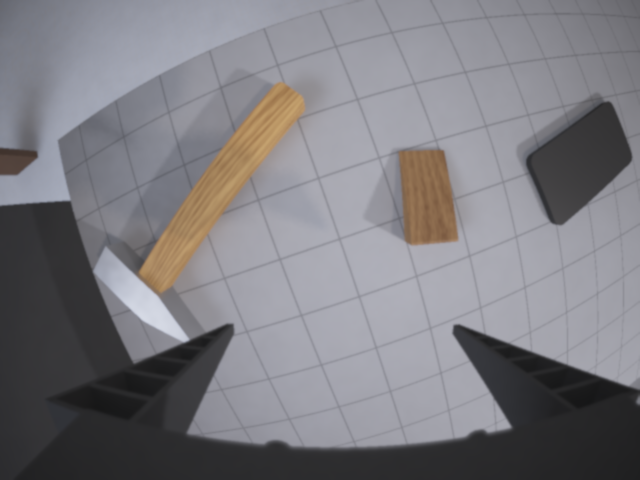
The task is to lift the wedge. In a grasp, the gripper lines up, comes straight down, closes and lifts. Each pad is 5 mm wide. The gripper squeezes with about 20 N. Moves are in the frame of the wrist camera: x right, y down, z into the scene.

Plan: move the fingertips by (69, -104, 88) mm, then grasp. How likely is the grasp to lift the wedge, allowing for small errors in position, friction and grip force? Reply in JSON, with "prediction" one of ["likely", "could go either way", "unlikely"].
{"prediction": "unlikely"}

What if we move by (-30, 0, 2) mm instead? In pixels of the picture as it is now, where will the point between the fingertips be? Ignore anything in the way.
(278, 330)

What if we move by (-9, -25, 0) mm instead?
(326, 274)

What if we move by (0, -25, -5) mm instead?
(347, 275)

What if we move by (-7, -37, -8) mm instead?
(331, 246)
